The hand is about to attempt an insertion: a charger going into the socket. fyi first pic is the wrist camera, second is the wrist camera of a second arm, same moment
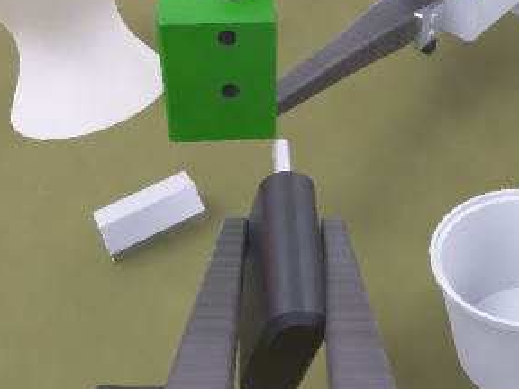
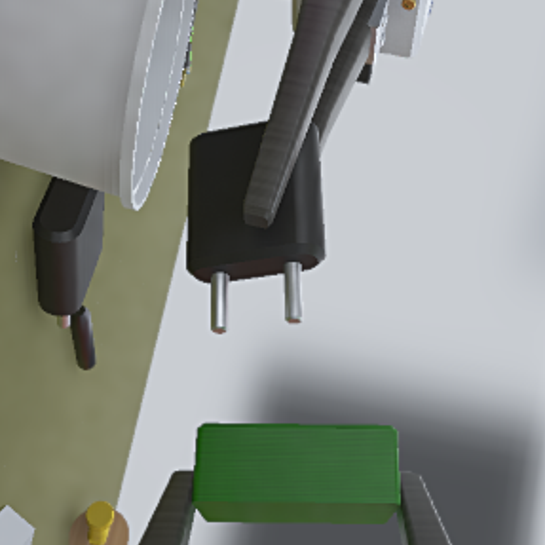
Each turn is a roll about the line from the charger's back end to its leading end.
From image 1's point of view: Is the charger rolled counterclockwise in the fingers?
No
